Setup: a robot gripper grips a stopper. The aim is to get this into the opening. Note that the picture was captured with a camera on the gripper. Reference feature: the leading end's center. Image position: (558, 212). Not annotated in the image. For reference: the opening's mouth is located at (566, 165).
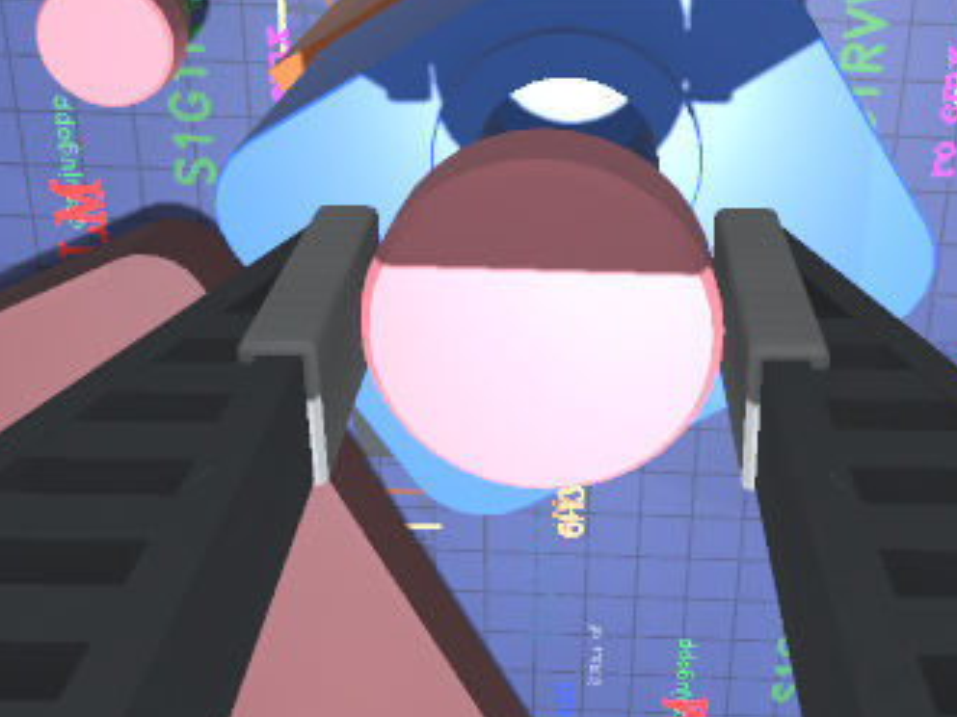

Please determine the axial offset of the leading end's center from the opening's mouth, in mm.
15 mm
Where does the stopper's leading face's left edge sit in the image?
(475, 205)
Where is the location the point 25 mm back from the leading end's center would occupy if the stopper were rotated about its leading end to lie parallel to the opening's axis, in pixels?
(548, 348)
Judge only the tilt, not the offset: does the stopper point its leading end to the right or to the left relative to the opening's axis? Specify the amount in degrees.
Right, 2°
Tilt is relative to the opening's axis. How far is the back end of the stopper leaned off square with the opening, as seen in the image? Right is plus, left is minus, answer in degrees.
-2°
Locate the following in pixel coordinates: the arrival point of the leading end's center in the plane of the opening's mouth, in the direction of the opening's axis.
(562, 158)
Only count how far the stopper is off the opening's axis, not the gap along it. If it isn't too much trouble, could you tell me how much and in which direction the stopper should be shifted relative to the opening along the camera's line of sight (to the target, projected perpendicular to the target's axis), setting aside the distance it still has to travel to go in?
1 mm away from the camera
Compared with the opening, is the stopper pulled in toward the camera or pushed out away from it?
Pulled in
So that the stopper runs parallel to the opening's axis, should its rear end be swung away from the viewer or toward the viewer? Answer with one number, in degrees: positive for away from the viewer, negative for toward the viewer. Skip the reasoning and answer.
3
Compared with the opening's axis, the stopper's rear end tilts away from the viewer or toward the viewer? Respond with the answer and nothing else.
Toward
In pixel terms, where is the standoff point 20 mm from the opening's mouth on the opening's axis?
(561, 244)
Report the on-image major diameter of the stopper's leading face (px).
168 px
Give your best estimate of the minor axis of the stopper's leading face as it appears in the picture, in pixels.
156 px
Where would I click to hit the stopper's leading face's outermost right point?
(642, 220)
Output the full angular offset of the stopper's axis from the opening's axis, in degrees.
4°
